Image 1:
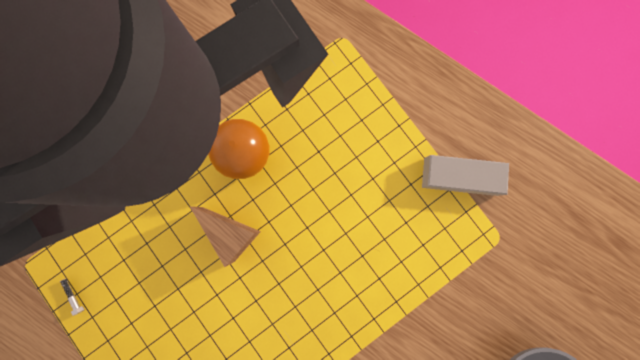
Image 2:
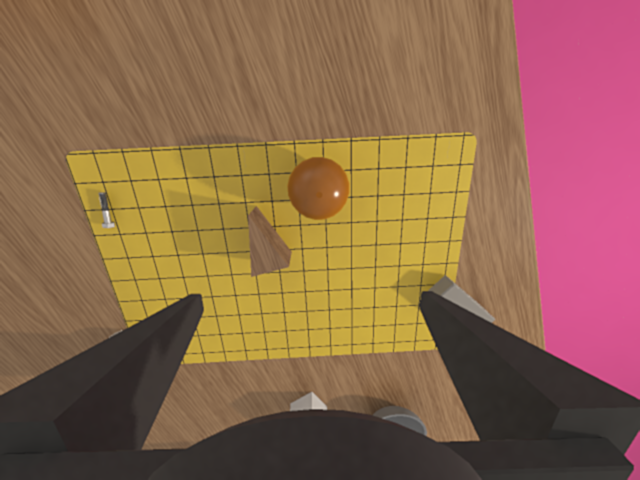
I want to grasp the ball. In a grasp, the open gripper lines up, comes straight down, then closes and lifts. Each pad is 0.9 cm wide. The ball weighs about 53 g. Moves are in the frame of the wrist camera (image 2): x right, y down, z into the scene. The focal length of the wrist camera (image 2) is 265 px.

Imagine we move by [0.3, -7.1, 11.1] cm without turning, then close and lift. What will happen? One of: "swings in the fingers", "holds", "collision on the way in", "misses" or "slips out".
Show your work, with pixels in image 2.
Open fingertips: [263, 189] and [376, 189]
Their height above the table: 3.4 cm
Way in: clear.
The fingers overlap it by 2.1 cm from their tips.
Width at the pads: 5.2 cm
Once gripped, the pads press on it about 10° from head-on.
Weight: about 53 g
Center of mass: [318, 189], 0.1 cm horizontally from the middle of where it's gripped
The pads can hold that.
Answer: holds

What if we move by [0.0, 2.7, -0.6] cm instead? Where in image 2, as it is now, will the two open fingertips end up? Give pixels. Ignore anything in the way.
[196, 368] and [425, 364]

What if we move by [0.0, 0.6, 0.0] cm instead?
[202, 314] and [420, 312]
